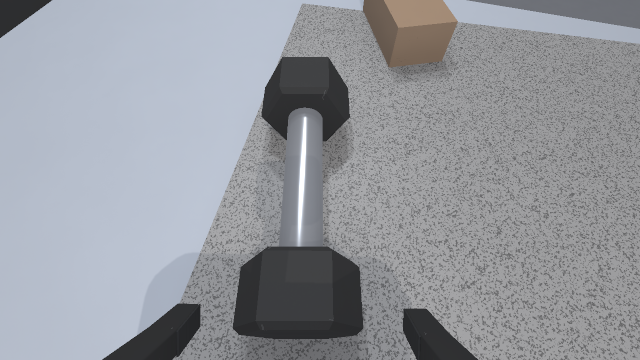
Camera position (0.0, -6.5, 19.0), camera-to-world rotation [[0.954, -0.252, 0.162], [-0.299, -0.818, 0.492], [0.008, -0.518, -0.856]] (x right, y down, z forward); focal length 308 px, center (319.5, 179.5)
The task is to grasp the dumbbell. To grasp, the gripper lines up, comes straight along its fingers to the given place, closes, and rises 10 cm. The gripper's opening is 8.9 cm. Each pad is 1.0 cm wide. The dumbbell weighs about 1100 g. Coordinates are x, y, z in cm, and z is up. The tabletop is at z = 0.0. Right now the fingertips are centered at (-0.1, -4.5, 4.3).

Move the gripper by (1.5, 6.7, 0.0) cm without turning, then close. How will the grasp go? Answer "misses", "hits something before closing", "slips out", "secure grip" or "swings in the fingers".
misses

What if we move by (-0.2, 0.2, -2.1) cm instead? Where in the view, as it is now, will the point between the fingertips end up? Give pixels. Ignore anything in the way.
(298, 319)

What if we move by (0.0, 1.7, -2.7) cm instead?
(295, 292)
